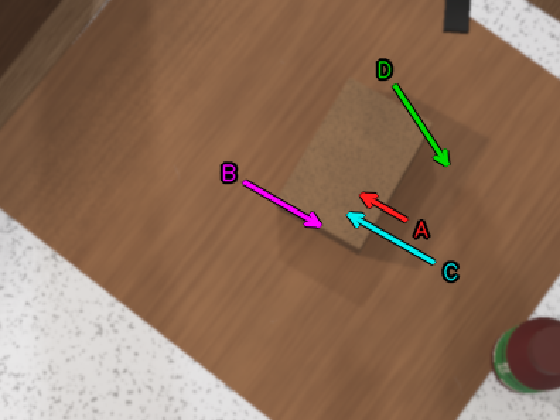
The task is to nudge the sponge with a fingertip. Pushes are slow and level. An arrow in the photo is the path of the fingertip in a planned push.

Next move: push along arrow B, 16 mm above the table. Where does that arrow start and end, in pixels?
From (245, 182) to (318, 224)

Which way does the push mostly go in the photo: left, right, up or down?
right

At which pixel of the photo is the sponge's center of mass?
(354, 166)

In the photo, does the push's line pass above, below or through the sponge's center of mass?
Below it

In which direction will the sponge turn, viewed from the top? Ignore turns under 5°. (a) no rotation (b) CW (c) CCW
c
